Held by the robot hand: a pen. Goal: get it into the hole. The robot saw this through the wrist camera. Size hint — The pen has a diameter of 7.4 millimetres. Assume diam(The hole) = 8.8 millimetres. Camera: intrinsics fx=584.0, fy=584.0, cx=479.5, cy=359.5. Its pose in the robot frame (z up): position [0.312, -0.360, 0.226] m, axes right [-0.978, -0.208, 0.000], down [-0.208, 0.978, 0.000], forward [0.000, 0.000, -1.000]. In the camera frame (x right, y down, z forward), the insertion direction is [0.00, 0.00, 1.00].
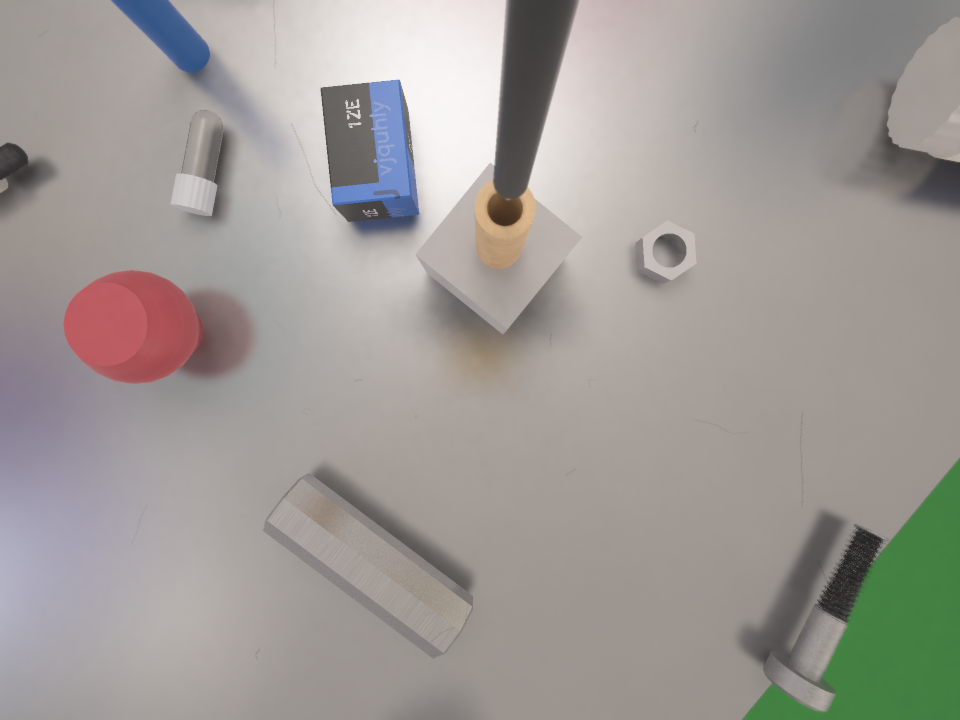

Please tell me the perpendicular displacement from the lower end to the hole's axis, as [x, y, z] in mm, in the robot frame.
[0.2, 0.9, 0.0]
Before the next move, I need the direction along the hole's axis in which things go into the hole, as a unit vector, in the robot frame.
[0.00, 0.00, -1.00]
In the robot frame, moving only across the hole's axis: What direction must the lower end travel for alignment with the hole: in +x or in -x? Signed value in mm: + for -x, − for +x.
-0.2
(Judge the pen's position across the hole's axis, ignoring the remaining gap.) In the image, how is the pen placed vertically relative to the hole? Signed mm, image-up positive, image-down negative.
+0.8 mm
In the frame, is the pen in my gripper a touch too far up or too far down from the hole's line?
up
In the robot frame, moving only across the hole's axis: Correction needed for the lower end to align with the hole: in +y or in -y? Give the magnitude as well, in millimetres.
+y, 0.9 mm
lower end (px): (507, 199)
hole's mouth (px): (505, 207)
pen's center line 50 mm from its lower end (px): (523, 105)
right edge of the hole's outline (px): (523, 207)
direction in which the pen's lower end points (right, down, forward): [0.00, 0.00, 1.00]
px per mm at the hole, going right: 4.2
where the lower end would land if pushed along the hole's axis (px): (506, 204)
